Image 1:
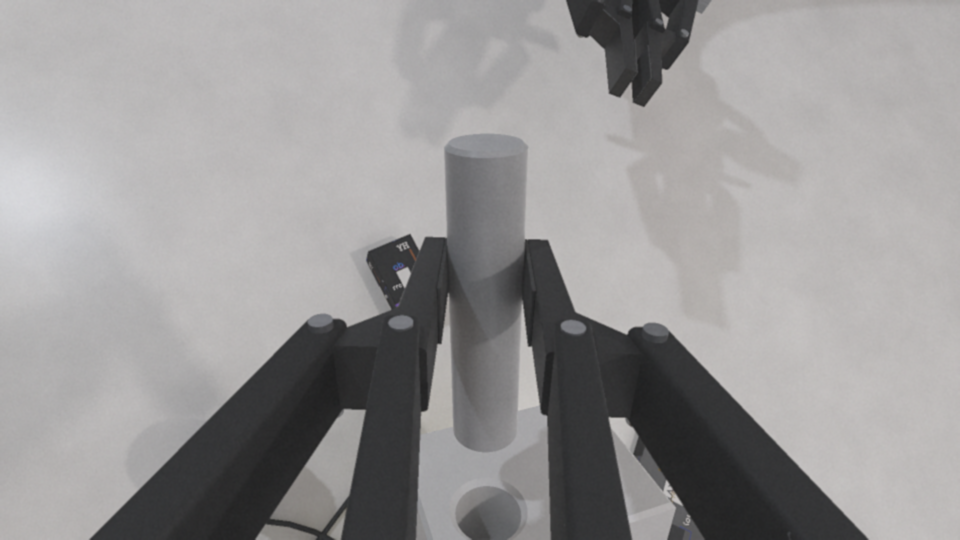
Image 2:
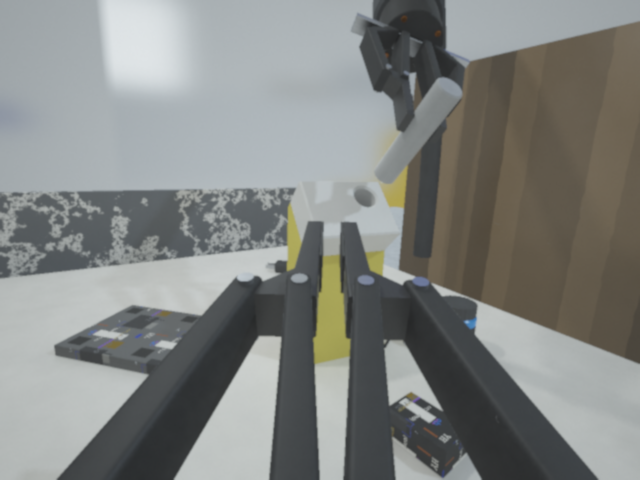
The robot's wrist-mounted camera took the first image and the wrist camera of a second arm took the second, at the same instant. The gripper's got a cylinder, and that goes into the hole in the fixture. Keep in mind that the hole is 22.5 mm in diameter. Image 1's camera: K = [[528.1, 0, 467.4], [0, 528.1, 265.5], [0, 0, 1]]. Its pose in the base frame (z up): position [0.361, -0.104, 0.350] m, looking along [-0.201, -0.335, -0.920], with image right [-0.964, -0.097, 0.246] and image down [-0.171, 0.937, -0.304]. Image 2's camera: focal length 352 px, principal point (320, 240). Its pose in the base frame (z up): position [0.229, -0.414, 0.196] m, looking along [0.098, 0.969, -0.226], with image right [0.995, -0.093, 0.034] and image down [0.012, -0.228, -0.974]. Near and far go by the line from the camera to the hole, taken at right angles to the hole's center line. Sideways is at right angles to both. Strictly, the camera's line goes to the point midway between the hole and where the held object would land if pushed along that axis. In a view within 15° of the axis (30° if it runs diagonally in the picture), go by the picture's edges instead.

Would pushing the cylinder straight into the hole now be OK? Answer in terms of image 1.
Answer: No. Shift the cylinder 2.1 mm right and 2.6 mm towards the camera. Then guide it straight in.
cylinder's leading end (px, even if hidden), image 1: (485, 430)
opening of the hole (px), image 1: (488, 509)
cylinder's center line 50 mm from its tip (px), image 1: (485, 291)
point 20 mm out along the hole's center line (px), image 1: (490, 467)
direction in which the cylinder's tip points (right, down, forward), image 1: [0.01, 0.89, 0.45]
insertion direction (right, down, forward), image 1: [-0.01, 0.89, 0.46]
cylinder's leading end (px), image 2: (383, 175)
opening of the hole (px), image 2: (365, 196)
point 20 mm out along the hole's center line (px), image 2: (375, 182)
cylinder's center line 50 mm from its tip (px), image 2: (416, 132)
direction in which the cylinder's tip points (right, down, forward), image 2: [-0.34, 0.50, 0.79]
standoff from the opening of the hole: 33.0 mm
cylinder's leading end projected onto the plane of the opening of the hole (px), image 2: (367, 199)
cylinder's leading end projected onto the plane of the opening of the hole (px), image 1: (482, 502)
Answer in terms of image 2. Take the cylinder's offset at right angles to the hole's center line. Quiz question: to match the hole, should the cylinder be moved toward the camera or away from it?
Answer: Away from it
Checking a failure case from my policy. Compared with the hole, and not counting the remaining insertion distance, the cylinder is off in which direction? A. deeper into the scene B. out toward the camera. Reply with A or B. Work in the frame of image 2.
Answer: B
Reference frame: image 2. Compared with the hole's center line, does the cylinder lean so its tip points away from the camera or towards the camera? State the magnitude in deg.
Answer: 0°
